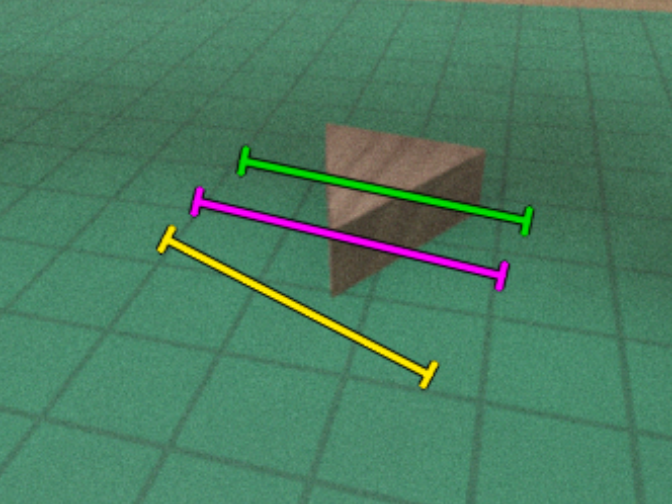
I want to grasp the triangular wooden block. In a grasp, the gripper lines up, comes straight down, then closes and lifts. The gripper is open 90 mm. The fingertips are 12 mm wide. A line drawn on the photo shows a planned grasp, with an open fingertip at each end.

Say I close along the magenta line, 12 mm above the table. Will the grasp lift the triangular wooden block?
Yes
